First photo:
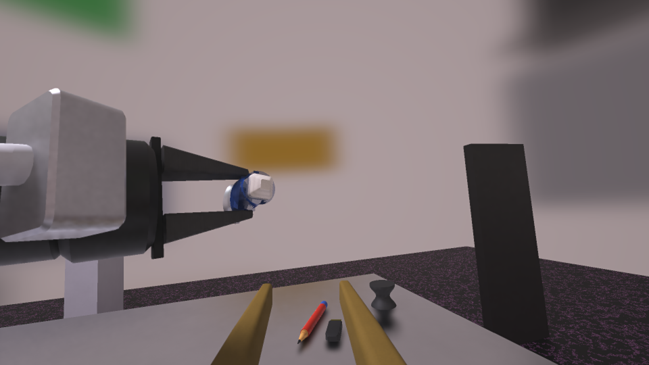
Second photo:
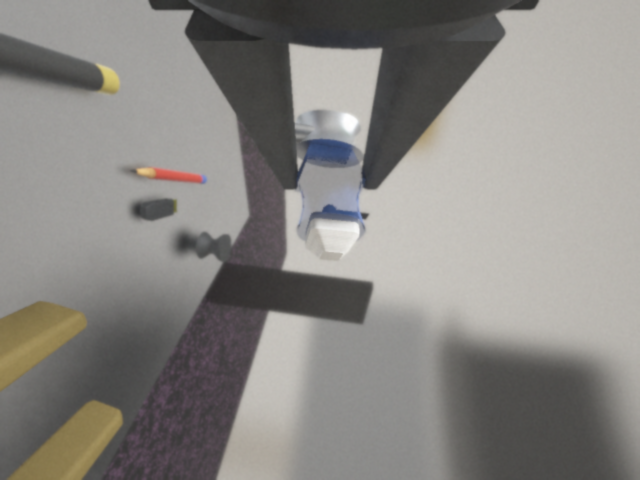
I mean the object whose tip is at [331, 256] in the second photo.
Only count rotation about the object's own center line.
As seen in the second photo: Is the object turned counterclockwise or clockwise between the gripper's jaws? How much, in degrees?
Clockwise, 10 degrees
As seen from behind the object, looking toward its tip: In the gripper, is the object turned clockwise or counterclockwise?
Counterclockwise
